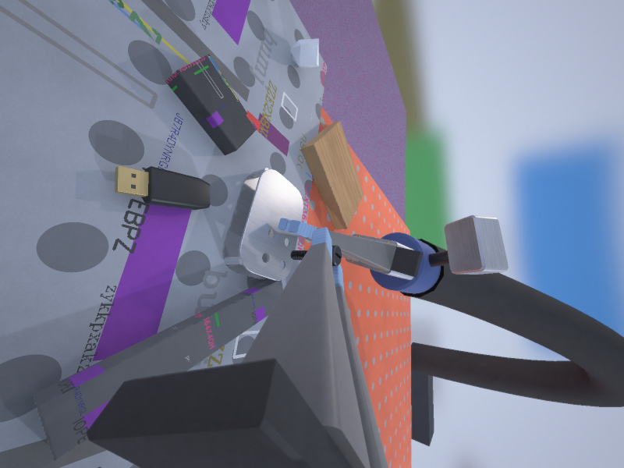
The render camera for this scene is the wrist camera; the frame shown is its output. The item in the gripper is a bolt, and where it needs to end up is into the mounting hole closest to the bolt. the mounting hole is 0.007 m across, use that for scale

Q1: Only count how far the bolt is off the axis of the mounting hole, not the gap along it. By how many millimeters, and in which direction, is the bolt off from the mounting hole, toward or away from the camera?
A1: 5 mm toward the camera
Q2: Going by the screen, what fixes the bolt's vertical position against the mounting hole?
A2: Bring it lower
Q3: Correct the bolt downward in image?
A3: Yes
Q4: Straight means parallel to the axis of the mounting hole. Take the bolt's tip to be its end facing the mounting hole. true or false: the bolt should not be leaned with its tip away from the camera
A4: false
